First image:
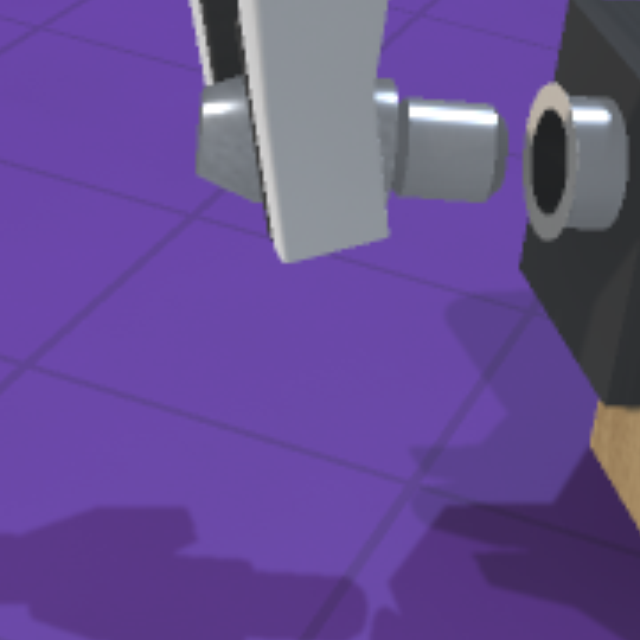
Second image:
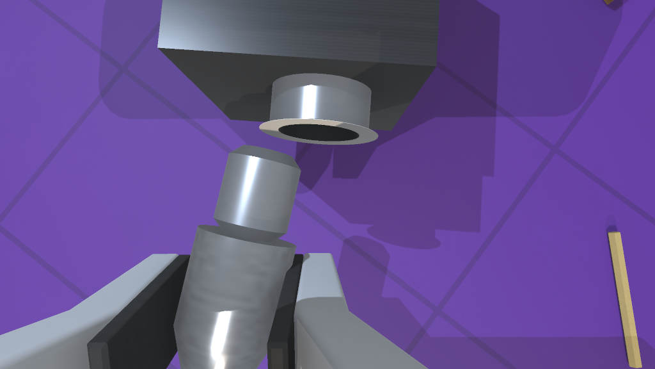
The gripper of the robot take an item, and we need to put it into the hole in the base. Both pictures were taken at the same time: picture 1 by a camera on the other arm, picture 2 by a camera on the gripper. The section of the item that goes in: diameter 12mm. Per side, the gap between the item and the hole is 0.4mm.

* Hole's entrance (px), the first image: (549, 161)
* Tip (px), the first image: (501, 154)
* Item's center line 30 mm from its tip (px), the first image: (254, 135)
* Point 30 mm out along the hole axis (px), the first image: (301, 154)
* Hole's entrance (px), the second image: (318, 133)
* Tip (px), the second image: (267, 151)
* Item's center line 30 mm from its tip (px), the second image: (224, 334)
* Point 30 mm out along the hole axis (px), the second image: (304, 329)
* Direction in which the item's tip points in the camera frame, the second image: [0.22, -0.97, 0.06]
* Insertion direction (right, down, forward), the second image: [0.07, -0.99, 0.08]
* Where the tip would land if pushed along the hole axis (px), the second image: (269, 133)
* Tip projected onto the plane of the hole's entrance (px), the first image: (524, 155)
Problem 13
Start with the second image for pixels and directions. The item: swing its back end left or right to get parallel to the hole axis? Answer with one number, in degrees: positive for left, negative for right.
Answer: -8
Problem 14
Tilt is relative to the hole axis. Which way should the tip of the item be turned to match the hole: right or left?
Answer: Left
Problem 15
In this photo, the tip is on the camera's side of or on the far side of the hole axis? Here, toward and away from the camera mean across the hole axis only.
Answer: Far side
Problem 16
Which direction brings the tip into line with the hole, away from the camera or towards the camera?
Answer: Towards
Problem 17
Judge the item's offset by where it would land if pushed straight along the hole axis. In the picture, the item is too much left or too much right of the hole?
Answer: Too much left
